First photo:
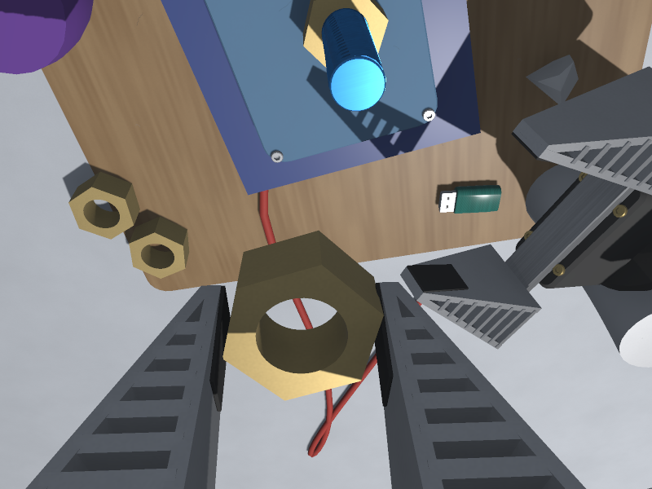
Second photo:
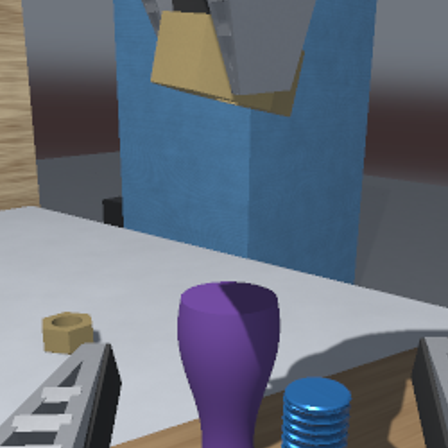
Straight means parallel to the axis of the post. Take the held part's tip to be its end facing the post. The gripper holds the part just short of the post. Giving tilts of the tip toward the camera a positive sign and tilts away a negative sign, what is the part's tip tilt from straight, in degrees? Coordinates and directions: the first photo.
-11.9°
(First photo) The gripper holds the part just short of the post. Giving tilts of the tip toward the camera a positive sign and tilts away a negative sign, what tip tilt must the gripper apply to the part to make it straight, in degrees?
+11.9°
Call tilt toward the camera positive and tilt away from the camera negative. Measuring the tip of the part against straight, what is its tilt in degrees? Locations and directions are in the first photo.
-11.9°
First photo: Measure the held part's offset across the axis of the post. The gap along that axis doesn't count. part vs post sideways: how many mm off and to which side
22.7 mm, left
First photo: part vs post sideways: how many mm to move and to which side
22.7 mm, right
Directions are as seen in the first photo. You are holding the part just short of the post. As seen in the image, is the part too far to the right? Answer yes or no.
No
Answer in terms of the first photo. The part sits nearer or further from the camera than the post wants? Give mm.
Further, 19.3 mm.
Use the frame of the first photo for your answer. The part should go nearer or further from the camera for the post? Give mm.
Nearer, 19.3 mm.
